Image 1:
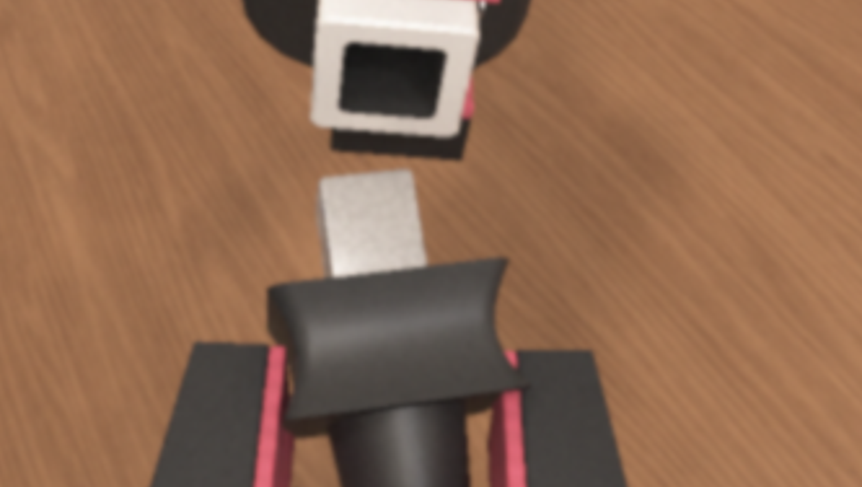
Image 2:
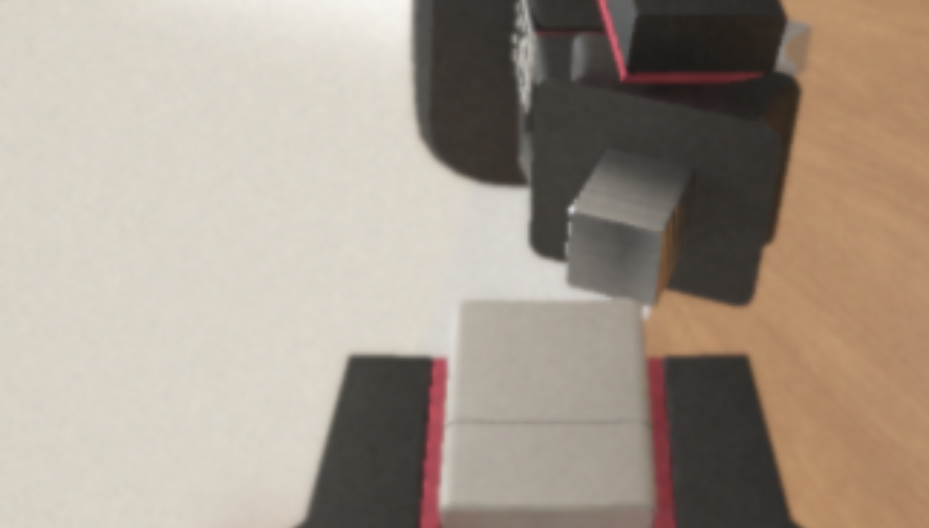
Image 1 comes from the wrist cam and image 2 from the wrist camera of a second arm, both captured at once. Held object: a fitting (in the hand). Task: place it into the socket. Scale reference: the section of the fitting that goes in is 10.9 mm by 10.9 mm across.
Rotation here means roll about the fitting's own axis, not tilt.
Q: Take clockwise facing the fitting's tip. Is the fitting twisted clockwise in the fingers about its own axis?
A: no
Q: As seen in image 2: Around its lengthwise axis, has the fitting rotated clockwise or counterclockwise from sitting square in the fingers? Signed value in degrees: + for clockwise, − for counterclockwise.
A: -6
